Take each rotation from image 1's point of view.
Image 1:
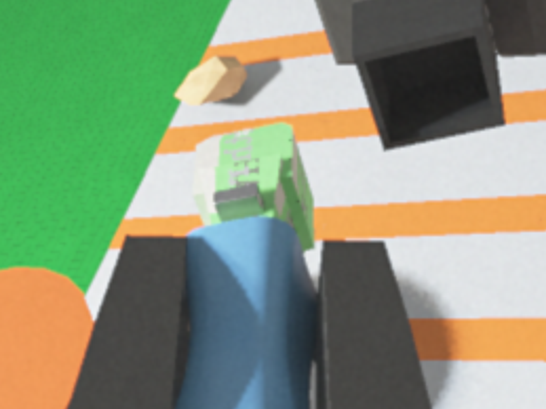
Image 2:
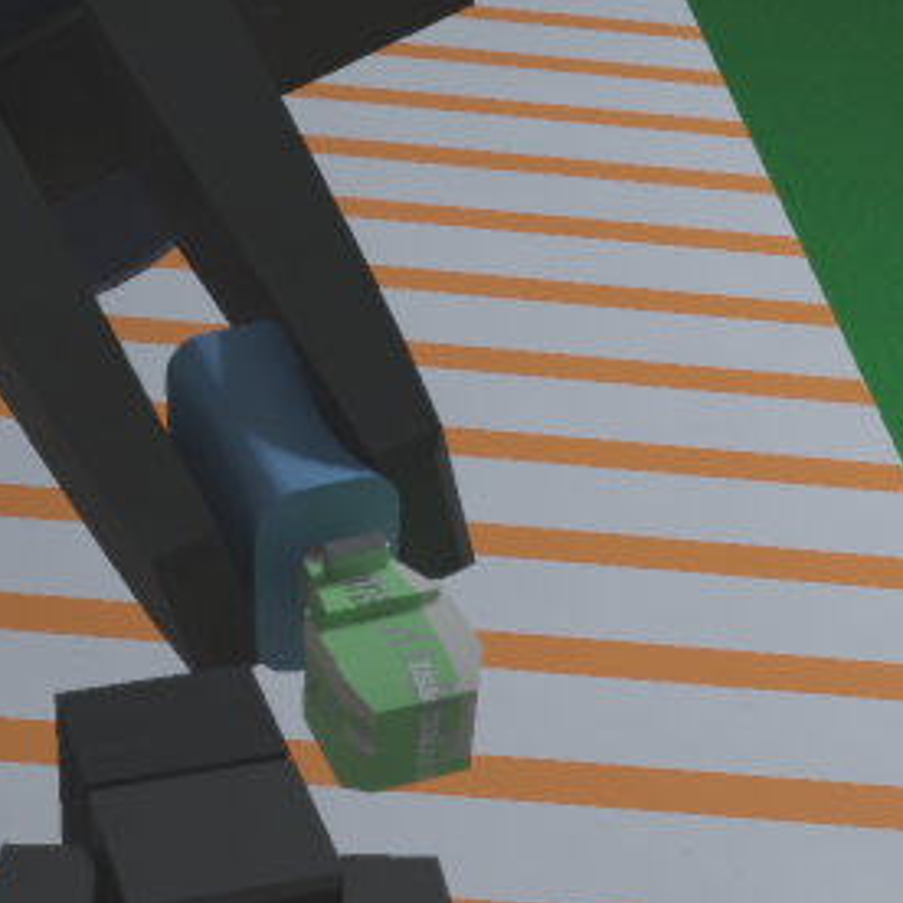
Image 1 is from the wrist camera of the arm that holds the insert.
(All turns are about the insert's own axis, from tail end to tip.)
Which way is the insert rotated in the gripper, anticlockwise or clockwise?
Anticlockwise

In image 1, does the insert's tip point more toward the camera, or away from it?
Away
